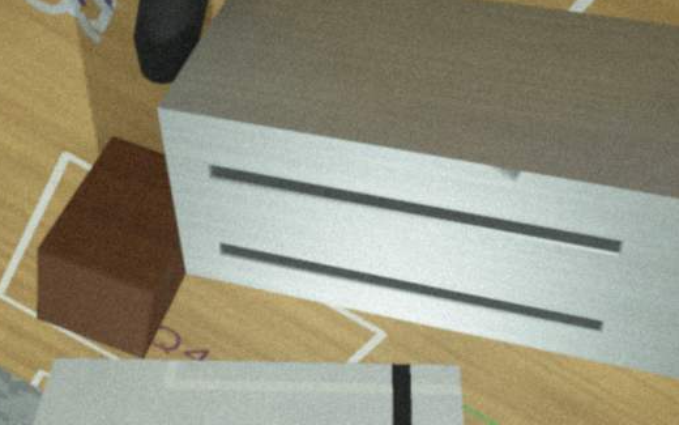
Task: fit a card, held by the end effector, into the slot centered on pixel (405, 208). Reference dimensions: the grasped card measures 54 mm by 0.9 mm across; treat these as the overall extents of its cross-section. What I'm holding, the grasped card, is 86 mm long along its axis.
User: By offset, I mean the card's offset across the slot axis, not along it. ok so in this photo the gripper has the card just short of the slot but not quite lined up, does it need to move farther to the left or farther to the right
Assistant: farther to the right

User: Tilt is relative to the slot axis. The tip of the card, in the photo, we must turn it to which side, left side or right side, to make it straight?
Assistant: right

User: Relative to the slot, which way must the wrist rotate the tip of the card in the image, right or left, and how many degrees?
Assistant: Right, 12 degrees

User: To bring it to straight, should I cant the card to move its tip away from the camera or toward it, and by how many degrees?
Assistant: Tip toward the camera, 5°

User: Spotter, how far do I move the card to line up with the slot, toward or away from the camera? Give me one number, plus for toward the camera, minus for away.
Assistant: +19.4 mm

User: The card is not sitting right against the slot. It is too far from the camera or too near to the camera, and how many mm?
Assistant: Too far from the camera, by 19.4 mm.
